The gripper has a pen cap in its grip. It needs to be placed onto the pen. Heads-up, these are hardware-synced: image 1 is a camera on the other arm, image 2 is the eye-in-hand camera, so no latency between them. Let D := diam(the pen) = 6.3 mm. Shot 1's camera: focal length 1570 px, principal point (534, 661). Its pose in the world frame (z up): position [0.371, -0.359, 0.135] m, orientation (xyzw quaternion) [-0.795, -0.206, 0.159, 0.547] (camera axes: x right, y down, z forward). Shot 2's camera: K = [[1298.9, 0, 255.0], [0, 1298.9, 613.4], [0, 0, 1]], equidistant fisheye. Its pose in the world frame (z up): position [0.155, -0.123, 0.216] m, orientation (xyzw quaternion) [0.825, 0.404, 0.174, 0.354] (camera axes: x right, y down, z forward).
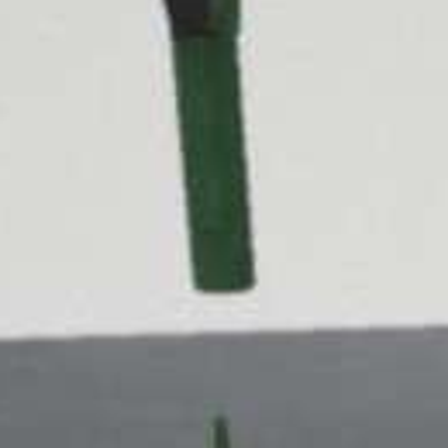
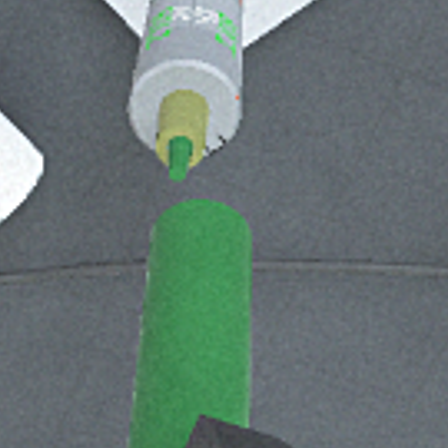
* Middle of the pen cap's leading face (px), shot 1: (224, 288)
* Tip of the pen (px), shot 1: (218, 415)
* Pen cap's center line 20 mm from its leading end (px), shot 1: (213, 155)
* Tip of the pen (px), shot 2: (177, 173)
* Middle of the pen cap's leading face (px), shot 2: (201, 239)
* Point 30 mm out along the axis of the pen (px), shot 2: (161, 320)
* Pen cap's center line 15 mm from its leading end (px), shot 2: (195, 336)
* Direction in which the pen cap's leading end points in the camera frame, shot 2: [0.01, -0.79, 0.62]
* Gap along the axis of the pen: 19.4 mm
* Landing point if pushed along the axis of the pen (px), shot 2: (207, 152)
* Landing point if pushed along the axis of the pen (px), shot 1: (236, 410)

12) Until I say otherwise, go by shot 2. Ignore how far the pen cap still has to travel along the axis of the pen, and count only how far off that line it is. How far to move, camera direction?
3.0 mm away from the camera.

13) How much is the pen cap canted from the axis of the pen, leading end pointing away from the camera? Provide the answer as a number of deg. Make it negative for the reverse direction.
-6

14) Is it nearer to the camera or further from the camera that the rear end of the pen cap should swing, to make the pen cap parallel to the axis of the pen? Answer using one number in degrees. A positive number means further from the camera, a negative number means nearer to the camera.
-6
